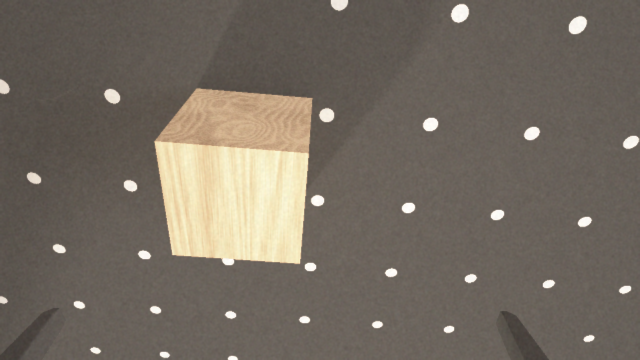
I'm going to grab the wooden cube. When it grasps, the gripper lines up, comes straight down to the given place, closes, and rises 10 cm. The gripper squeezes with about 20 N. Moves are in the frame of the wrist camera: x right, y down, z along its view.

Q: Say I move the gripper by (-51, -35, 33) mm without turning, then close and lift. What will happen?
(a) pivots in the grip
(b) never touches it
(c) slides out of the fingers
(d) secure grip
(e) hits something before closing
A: e

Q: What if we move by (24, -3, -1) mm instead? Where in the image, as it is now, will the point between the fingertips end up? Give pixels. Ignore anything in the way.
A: (381, 304)

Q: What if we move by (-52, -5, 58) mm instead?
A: (159, 251)

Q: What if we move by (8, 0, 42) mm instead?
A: (315, 273)

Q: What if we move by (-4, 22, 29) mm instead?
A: (278, 355)
